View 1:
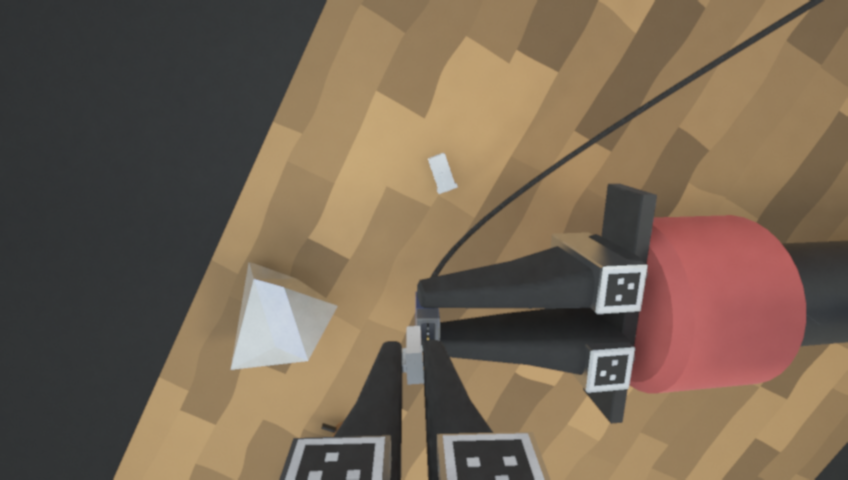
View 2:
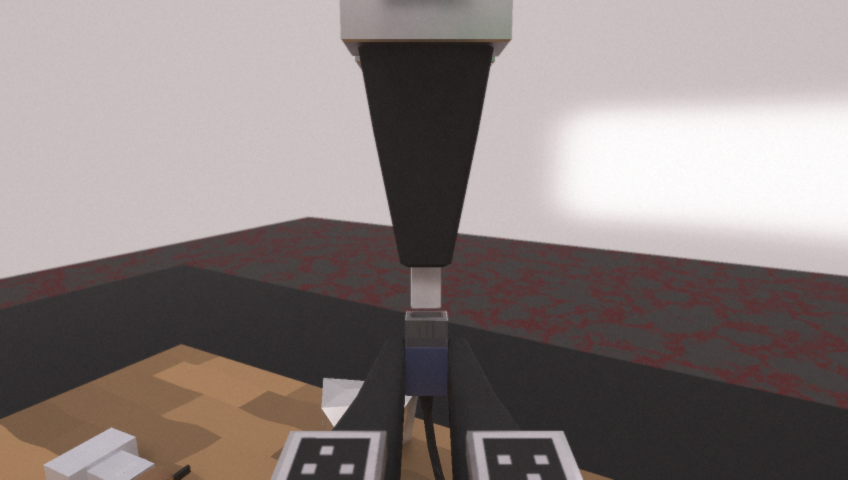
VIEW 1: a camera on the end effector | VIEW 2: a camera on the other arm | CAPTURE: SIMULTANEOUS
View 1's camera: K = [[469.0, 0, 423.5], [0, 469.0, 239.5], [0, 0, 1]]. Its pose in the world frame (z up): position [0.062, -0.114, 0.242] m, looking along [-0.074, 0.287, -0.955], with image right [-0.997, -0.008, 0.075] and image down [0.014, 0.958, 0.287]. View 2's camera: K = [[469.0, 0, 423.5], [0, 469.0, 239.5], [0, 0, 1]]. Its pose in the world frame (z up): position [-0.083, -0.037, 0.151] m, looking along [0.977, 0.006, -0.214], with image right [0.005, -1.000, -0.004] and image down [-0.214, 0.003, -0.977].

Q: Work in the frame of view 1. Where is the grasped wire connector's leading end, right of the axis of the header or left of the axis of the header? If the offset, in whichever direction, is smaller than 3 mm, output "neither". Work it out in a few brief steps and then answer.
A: Tip at (414,337), header at (428,335)
Gap along the axis ≈ 1.0 mm
Pushed straight in, it lands at (414,336)
Its miss has a component of 14.1 px left
Scale that way ≈ 2.94 px/mm
Offset = 14.1 / 2.94 = 4.8 mm
=> Left
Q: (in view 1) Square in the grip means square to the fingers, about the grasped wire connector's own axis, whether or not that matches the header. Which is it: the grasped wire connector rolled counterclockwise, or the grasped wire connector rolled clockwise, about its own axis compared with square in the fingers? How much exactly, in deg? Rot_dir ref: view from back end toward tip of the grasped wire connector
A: 3° counterclockwise
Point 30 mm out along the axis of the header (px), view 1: (432,387)
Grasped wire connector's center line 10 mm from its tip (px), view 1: (414,353)
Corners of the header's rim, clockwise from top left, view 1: (420,323), (435,323), (435,348), (420,348)
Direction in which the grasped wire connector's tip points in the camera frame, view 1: [-0.03, -0.28, 0.96]
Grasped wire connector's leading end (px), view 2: (425,306)
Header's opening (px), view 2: (426,314)
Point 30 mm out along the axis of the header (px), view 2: (426,214)
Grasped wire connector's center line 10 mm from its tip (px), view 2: (425,275)
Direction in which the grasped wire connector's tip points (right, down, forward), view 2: [0.00, 0.99, 0.17]
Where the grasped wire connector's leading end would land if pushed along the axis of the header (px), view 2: (425,309)
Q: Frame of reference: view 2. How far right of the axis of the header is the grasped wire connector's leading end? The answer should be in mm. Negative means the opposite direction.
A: -0.2
